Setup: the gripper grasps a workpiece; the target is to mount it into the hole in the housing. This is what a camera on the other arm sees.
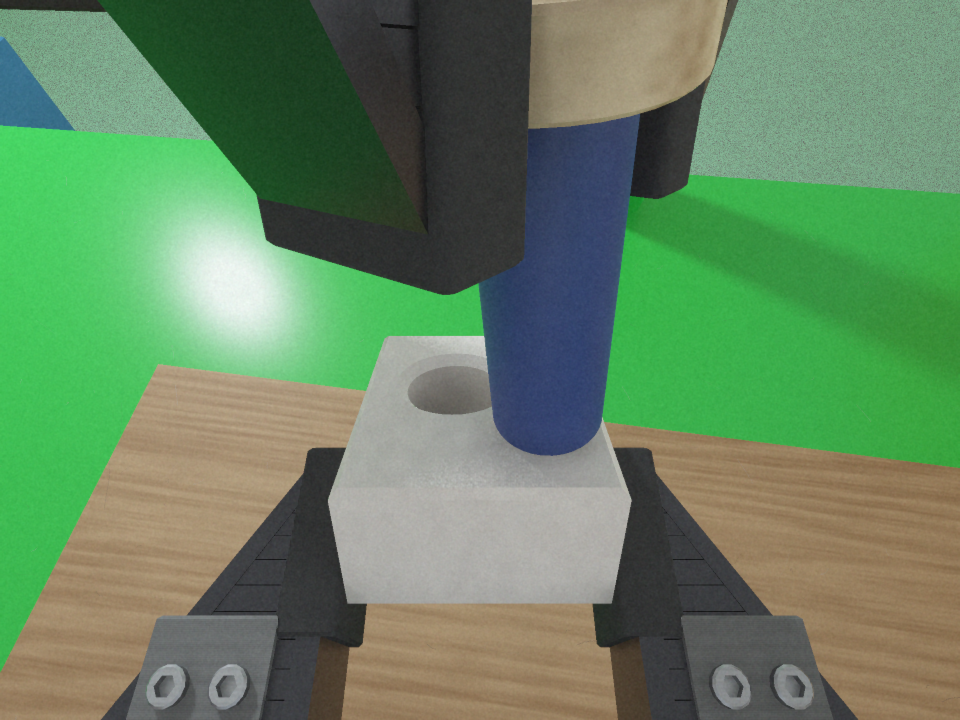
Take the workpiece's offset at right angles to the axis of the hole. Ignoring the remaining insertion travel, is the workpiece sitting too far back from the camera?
No.
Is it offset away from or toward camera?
Toward
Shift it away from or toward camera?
Away
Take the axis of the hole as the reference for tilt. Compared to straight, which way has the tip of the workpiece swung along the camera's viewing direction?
Away from the camera
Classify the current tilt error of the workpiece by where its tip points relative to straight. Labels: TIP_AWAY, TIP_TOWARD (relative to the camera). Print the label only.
TIP_AWAY
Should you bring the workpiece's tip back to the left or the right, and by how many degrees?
The left, 4°
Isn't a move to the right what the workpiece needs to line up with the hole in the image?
No
